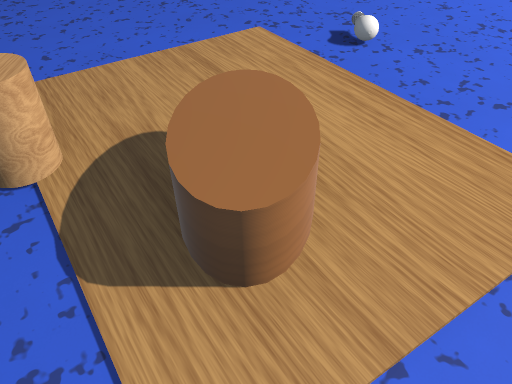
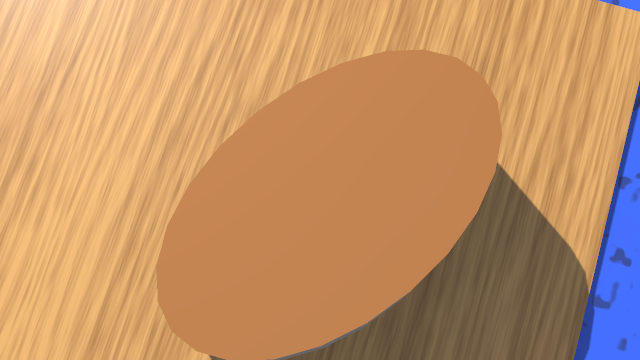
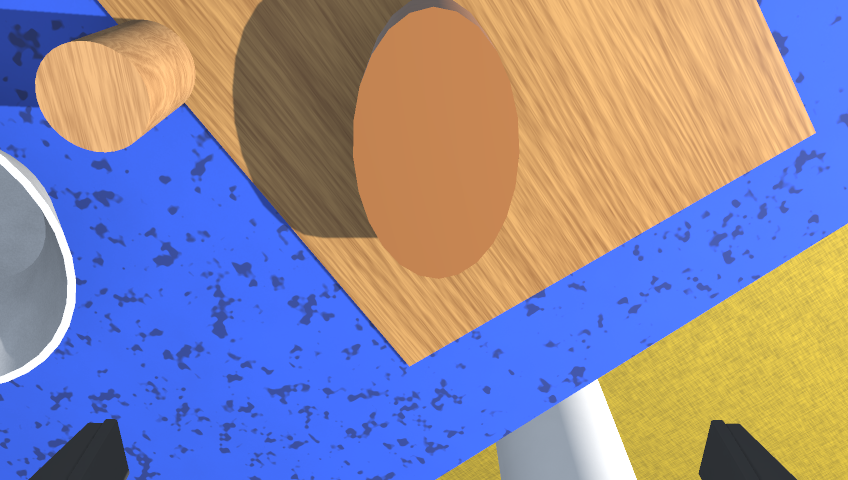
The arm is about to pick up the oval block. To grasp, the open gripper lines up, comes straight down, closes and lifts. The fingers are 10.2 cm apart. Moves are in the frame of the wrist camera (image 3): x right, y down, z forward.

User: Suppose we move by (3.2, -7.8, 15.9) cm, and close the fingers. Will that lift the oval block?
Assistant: No
